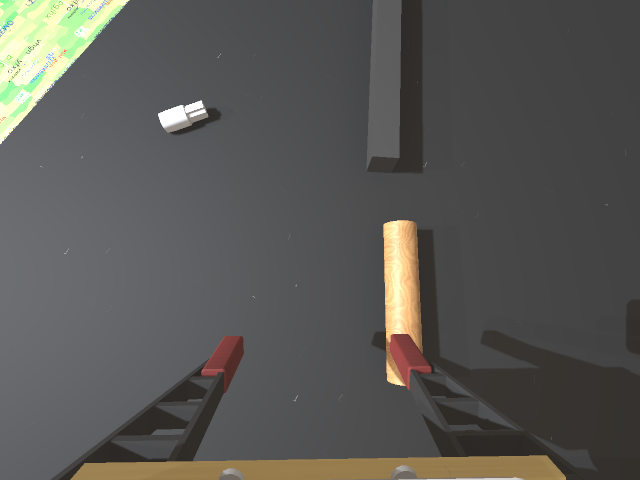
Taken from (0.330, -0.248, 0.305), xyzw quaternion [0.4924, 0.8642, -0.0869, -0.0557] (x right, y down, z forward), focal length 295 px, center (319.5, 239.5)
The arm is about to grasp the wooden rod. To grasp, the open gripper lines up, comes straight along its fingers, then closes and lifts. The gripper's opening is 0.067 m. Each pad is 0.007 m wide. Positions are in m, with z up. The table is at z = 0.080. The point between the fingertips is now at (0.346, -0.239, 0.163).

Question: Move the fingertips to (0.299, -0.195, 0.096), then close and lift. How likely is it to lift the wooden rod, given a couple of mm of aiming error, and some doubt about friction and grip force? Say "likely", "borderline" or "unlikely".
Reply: likely
